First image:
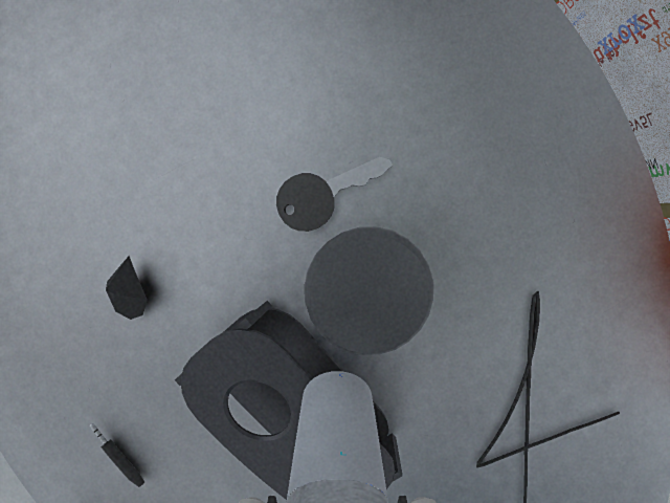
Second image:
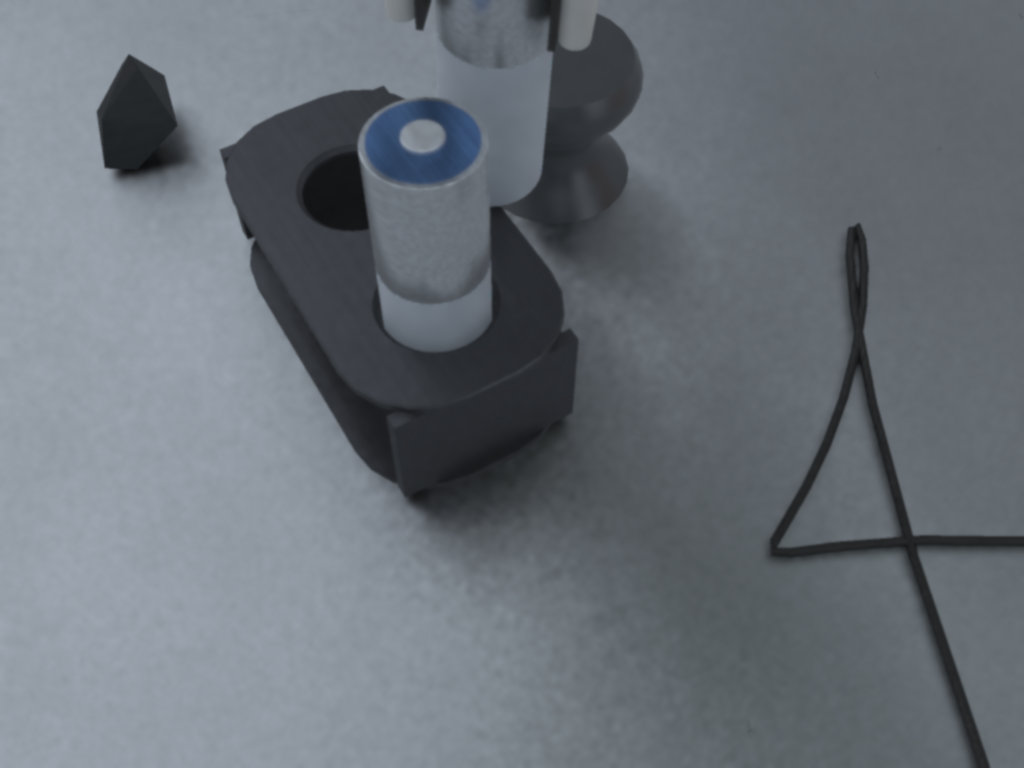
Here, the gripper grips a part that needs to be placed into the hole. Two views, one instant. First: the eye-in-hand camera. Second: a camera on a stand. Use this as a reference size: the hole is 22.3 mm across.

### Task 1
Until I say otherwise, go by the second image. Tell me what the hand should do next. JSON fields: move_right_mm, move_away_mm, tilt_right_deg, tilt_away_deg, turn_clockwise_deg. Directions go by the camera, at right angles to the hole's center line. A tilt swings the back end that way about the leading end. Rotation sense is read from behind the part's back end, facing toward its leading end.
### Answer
{"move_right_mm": -27.9, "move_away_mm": -0.9, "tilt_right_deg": -1, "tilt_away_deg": 8, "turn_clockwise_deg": 0}
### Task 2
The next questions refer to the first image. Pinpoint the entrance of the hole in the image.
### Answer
x=257, y=412
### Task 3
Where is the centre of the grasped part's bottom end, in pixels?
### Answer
x=337, y=398
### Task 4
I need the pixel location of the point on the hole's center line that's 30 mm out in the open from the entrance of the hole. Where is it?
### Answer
x=226, y=468
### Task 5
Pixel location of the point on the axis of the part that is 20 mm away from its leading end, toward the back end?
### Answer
x=337, y=443
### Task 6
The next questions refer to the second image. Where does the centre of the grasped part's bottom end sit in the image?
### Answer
x=491, y=165
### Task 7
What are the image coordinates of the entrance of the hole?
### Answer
x=355, y=186
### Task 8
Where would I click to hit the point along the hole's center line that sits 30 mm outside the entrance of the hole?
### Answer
x=338, y=72
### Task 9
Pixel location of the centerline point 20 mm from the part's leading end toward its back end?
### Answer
x=492, y=100
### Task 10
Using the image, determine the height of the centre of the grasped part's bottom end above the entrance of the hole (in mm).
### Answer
2.3
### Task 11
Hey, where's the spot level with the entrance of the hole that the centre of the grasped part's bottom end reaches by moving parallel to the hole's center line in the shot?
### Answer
x=491, y=173
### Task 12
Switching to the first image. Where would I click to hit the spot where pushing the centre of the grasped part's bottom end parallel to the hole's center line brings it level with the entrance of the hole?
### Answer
x=337, y=395
